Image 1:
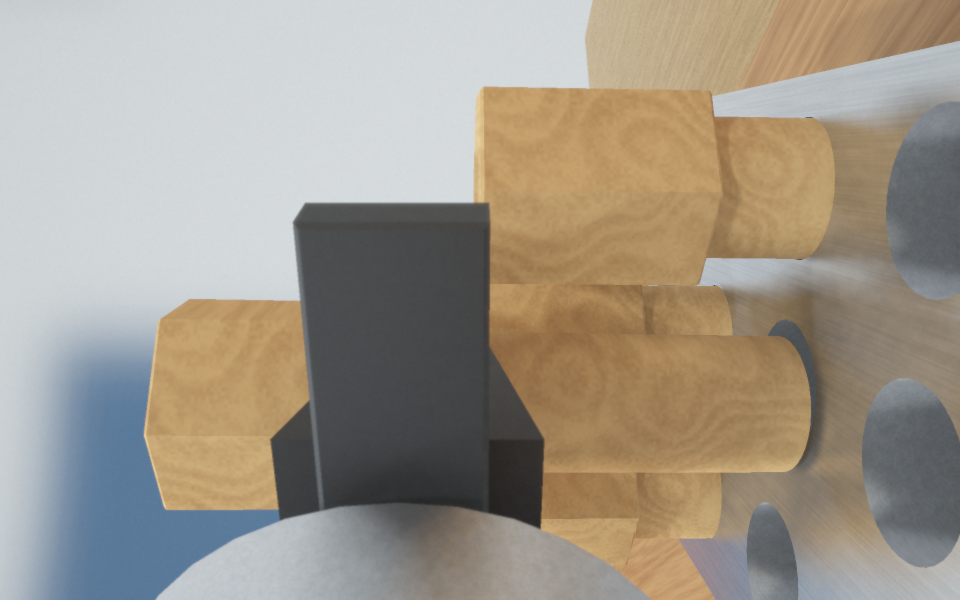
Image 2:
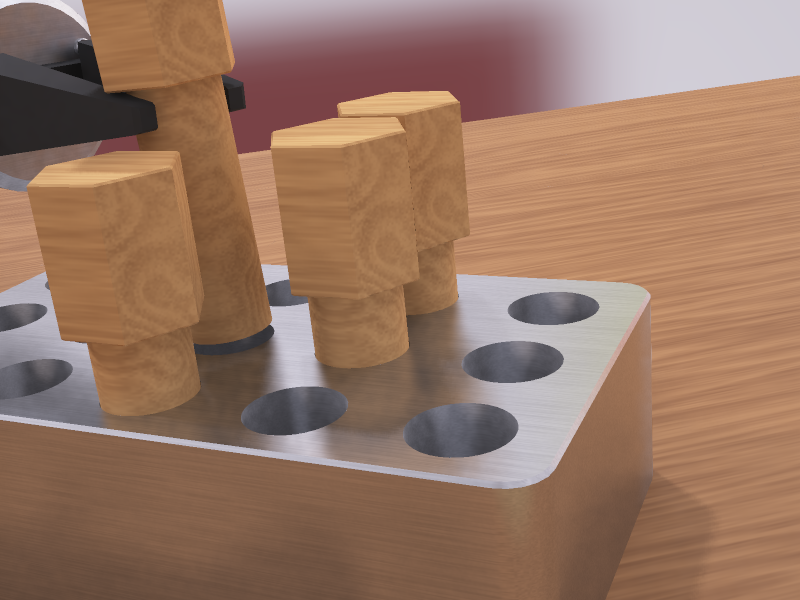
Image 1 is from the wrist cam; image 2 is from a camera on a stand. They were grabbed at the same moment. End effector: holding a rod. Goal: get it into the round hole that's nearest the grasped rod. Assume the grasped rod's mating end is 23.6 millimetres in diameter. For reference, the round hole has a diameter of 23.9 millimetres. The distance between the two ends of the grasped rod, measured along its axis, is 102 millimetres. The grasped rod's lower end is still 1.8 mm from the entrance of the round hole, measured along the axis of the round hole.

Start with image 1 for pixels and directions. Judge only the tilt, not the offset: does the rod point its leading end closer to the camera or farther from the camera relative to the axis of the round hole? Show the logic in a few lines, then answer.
If it were straight, the rod would be seen about 68° from end-on
It's seen about 65° from end-on
Its tail end leans 68 - 65 = 3° closer to the camera, so its leading end points farther from the camera
=> farther

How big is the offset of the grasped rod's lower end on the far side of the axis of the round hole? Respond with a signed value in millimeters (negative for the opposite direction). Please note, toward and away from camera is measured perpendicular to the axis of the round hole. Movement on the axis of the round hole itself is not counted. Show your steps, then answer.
Image 1: leading end at (777, 403), round hole at (785, 387)
Image 2: leading end at (228, 326), round hole at (229, 336)
Let g be the gap along the axis, d the offset away from image 1's camera, and s the offset downward in image 1
s ≈ 2.8 mm
In image 1 it looks 1.4 mm out along the axis: 0.92 g + 0.39 d = 1.4
In image 2 it looks 0.3 mm across the axis (right is positive): 0.94 d + 0.34 s = 0.3
Solving: g = 1.8 mm, d = -0.7 mm
=> -0.7

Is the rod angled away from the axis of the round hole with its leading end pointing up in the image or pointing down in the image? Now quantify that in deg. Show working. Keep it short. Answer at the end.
Leading end at (777, 403)
50 mm back along its center line: (493, 401)
If it were straight, that would be at (492, 402)
The difference has a component of 1.2 px up in the image
At about 5.89 px/mm, that's 1.2 / 5.89 = 0.2 mm
Its tail end leans asin(0.2 / 50) = 0° that way
=> 0°

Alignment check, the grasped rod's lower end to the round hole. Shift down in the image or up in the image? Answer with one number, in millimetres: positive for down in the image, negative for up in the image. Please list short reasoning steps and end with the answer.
Leading end at (777, 403), round hole at (785, 387)
Gap along the axis ≈ 1.8 mm
Pushed straight in, it lands at (787, 403)
Its miss has a component of 16.3 px down in the image
Scale that way ≈ 5.73 px/mm
Offset = 16.3 / 5.73 = 2.8 mm
=> -2.8

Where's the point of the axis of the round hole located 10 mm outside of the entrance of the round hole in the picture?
(729, 387)

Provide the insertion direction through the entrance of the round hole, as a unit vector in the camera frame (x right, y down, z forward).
[1.00, 0.01, 0.04]

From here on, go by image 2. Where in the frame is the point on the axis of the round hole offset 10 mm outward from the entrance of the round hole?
(223, 301)

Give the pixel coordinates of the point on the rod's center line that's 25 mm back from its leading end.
(208, 238)

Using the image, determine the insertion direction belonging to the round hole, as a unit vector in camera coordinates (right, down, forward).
[0.10, 0.93, 0.35]

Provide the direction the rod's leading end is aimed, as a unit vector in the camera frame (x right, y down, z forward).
[0.15, 0.93, 0.34]

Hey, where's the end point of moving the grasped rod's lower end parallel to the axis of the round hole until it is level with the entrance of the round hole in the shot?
(229, 332)

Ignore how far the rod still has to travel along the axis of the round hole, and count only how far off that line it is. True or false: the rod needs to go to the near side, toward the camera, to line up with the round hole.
True

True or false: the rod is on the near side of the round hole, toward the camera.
False
